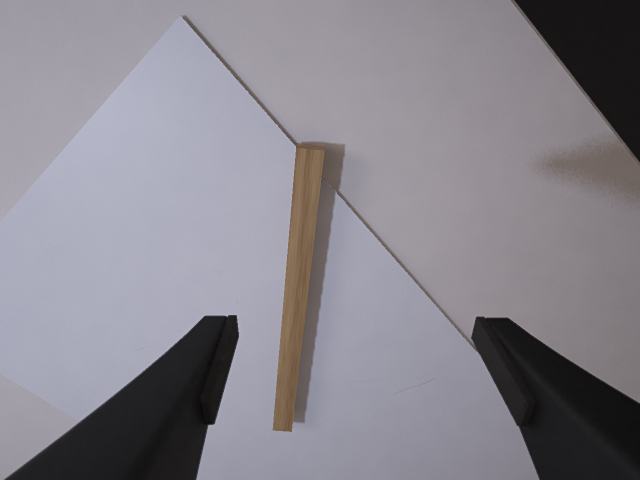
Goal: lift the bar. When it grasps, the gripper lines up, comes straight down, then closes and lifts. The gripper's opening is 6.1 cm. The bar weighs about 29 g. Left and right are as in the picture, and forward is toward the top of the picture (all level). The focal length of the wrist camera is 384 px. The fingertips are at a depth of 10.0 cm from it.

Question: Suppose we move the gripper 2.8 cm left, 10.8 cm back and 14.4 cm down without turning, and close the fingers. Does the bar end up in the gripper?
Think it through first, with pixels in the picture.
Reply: Open fingertips: (252, 315) and (336, 315)
Their height above the table: 0.9 cm
Way in: clear.
The fingers overlap it by 0.4 cm from their tips.
Width at the pads: 1.6 cm
Once gripped, the pads press on it about 5° from head-on.
Weight: about 29 g
Center of mass: (294, 312), 0.1 cm horizontally from the middle of where it's gripped
The pads can hold that.
Answer: Yes.

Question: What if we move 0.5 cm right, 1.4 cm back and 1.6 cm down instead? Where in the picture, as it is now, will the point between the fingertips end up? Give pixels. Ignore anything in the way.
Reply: (364, 328)
